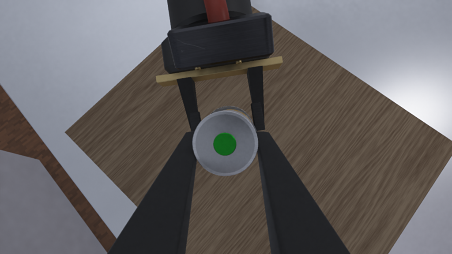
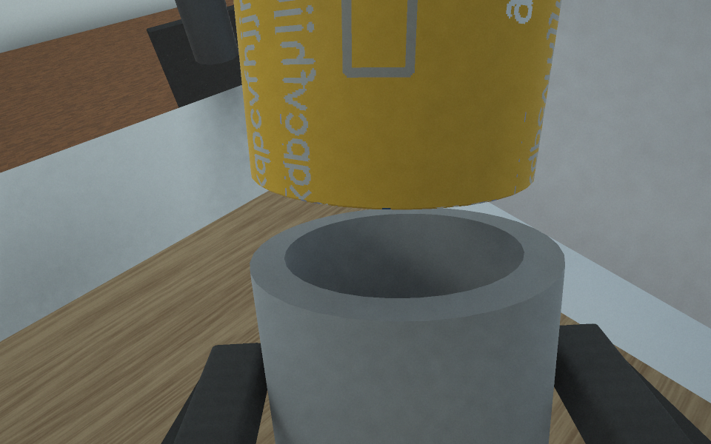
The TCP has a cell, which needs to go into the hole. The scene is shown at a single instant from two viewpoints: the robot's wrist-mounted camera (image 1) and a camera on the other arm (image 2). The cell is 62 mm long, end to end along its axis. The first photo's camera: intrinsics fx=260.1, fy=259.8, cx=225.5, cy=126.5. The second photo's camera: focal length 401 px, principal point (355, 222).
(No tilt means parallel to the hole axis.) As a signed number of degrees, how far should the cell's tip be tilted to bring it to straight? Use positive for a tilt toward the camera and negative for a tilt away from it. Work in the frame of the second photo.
+4°
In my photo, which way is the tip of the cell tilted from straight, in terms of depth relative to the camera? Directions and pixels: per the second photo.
Away from the camera
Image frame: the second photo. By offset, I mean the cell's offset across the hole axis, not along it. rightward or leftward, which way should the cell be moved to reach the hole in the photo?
rightward
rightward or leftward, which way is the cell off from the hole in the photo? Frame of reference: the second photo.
leftward
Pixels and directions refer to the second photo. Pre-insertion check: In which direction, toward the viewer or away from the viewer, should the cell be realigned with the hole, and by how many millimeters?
Away from the viewer, 9 mm
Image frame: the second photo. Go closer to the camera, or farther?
Farther.
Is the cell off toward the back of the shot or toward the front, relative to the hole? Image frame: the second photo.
Toward the front
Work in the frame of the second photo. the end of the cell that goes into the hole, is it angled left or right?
left
